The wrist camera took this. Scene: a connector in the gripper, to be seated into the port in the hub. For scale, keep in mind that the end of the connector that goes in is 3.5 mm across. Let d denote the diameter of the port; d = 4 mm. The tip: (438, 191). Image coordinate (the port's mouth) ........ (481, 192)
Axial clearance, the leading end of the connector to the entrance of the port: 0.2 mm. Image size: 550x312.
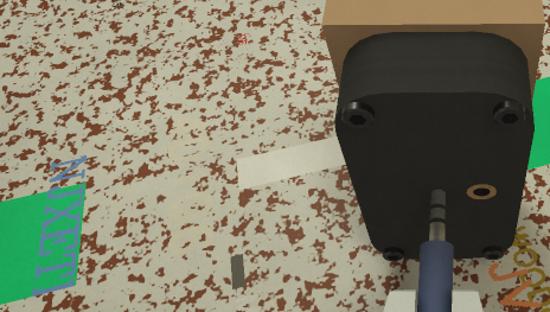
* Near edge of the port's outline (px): (481, 187)
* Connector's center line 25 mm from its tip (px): (435, 296)
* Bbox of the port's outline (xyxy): [473, 187, 490, 196]
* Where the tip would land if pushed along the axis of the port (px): (438, 190)
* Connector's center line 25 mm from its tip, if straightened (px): (436, 295)
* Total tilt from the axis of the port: 1 deg
